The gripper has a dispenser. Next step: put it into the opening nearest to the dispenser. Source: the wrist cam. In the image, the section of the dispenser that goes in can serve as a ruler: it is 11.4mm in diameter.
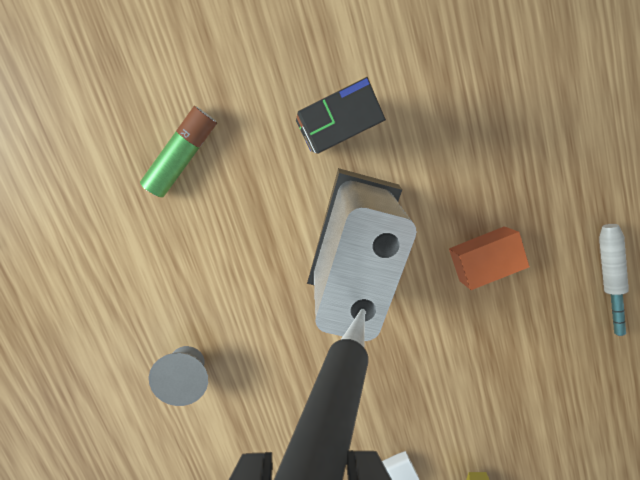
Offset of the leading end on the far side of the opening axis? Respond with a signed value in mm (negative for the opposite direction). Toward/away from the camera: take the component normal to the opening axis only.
-1
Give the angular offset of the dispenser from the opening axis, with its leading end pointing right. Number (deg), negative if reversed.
11
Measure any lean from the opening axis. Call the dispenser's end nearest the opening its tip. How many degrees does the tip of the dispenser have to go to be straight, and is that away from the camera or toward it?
12°, toward the camera
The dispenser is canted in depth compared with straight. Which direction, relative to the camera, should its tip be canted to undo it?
Toward the camera
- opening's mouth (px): (363, 310)
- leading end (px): (362, 311)
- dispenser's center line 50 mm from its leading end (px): (346, 362)
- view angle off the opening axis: 31 deg
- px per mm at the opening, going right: 2.1
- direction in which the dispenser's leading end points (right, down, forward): [0.21, -0.20, 0.96]
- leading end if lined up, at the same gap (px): (364, 313)
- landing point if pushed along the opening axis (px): (362, 308)
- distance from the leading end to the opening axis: 1 mm
